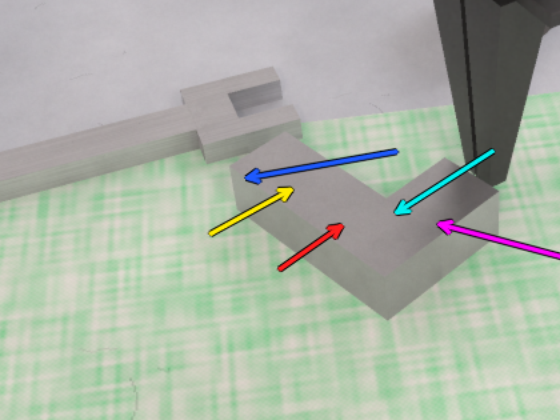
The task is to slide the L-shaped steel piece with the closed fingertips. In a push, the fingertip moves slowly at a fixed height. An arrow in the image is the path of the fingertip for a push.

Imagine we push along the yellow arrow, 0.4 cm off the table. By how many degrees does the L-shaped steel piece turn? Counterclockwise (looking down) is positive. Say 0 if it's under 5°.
-23

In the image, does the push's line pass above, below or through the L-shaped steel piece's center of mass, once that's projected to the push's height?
Above it

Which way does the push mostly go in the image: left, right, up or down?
right
